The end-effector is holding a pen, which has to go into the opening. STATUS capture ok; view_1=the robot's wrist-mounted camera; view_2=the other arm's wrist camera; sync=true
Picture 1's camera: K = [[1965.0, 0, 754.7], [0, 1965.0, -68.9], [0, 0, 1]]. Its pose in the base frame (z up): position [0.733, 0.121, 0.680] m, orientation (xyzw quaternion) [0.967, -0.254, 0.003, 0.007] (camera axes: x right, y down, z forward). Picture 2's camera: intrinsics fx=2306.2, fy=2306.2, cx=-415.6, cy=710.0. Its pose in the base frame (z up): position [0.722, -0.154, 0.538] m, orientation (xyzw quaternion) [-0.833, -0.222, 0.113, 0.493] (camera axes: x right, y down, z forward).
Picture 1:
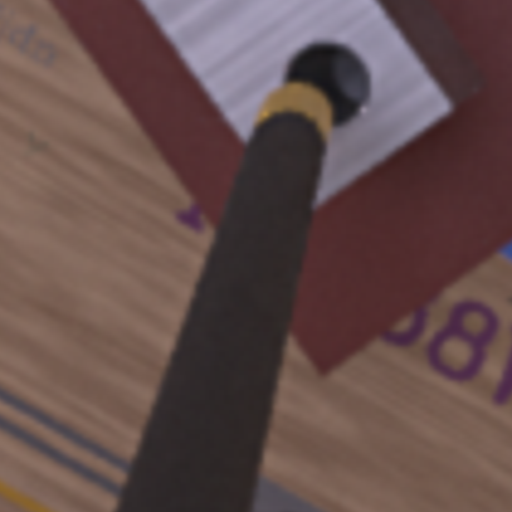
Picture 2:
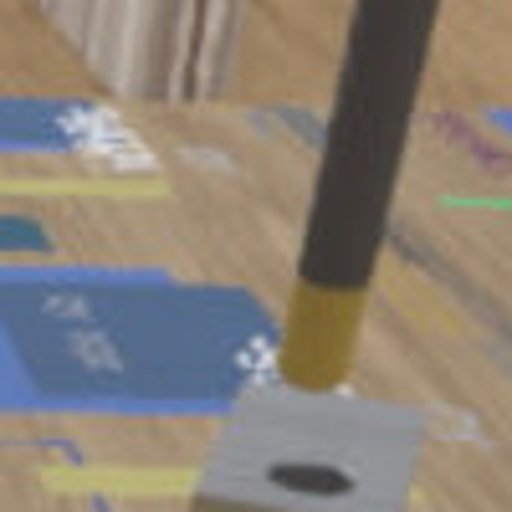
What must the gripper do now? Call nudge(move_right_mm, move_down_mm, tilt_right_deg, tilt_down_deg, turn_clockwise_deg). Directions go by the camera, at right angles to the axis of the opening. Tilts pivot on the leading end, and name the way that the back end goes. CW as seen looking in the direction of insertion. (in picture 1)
nudge(0.9, -2.7, -9, -8, 0)

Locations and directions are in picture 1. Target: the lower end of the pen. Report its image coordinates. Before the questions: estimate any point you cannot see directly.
(295, 116)

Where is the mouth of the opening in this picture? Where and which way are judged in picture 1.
(326, 85)

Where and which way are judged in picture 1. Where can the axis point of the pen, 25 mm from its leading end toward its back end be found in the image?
(280, 171)

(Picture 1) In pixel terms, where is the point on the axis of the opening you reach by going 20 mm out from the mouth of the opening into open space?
(291, 100)

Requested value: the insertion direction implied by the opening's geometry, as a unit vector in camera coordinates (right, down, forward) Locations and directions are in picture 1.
[-0.01, -0.01, 1.00]

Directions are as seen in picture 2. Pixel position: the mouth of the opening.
(311, 476)

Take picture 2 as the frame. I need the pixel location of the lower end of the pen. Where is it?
(310, 378)

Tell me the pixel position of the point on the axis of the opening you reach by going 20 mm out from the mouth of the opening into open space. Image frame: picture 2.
(341, 325)

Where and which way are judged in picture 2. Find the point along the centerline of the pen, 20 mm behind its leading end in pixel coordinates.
(343, 233)

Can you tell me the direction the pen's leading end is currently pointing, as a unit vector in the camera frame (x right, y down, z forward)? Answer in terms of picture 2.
[0.01, 0.76, 0.65]

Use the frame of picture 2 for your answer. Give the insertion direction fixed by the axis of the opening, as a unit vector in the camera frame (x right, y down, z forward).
[-0.03, 0.87, 0.49]

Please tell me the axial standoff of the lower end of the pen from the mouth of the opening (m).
0.0134

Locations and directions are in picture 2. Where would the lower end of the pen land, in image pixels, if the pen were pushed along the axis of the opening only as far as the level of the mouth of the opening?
(290, 478)

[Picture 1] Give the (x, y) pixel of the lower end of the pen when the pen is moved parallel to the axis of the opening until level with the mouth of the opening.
(318, 105)
